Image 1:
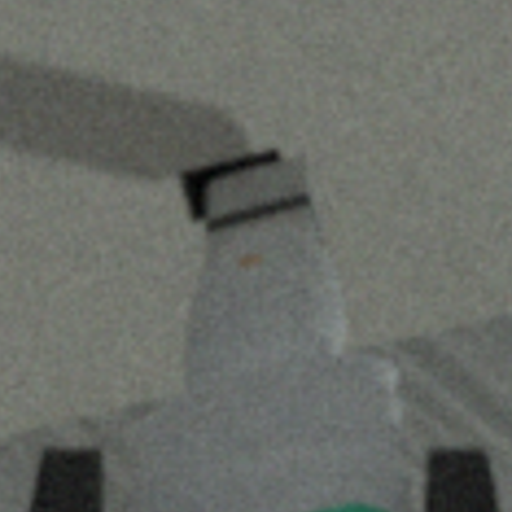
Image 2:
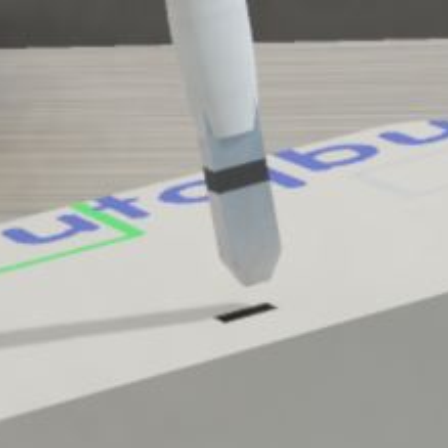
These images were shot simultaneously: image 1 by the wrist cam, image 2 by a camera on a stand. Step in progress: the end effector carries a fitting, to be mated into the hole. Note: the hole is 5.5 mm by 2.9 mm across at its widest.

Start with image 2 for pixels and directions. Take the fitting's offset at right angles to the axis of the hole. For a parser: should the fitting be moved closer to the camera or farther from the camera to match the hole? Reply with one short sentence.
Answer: It should be moved closer to the camera.
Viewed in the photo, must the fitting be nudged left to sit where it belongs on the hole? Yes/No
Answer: Yes
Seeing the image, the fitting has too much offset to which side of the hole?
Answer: The right
